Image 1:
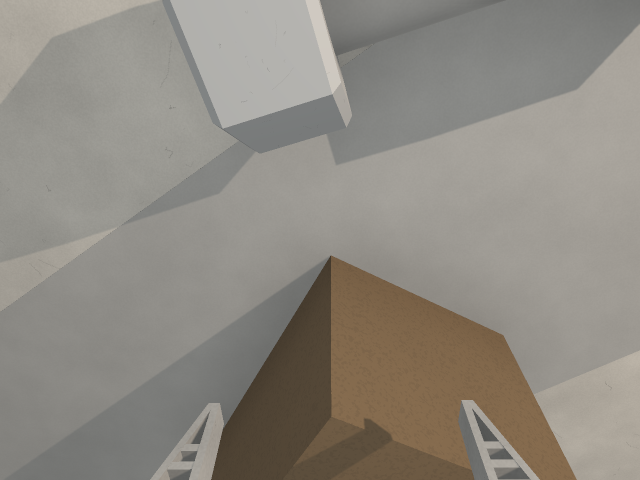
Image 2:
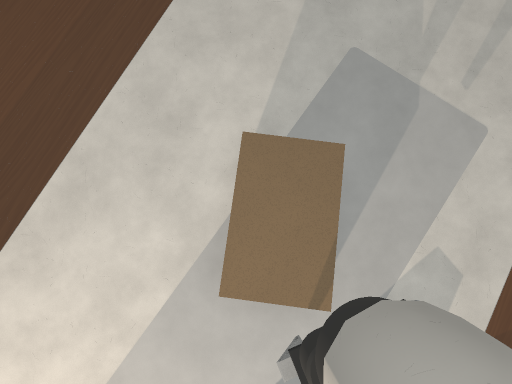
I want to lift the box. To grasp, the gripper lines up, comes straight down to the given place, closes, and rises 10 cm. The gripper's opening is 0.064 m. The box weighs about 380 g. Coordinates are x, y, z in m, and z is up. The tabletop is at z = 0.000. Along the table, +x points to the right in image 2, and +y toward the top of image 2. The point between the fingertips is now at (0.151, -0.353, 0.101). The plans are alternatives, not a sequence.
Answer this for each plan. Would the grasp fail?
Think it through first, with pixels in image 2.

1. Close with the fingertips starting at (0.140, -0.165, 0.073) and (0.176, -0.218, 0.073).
Open fingertips: (311, 131) and (348, 180)
Their height above the table: 0.073 m
Way in: clear.
The fingers overlap it by 0.021 m from their tips.
They meet a corner or a slope.
That's too steep for friction to hold.
Answer: Yes

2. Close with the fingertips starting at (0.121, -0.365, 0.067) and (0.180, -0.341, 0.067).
Open fingertips: (296, 331) and (356, 305)
Their height above the table: 0.067 m
Way in: clear.
Between the pads: nothing. They close 0.005 m to the side of it.
Answer: Yes
